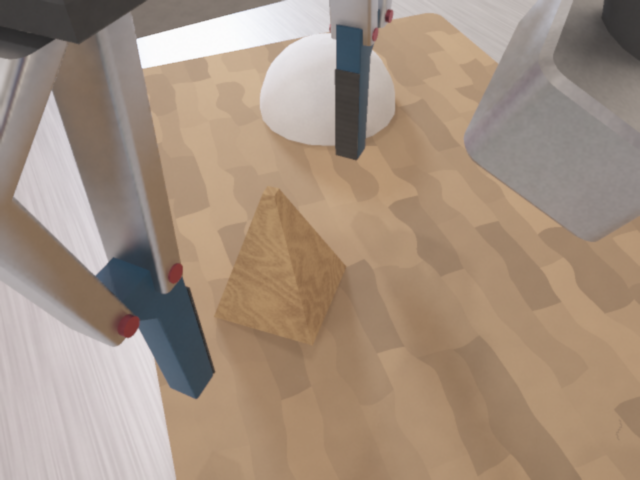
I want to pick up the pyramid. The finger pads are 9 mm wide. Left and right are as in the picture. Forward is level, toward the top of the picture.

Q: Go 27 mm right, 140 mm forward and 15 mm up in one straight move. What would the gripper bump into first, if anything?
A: The pyramid
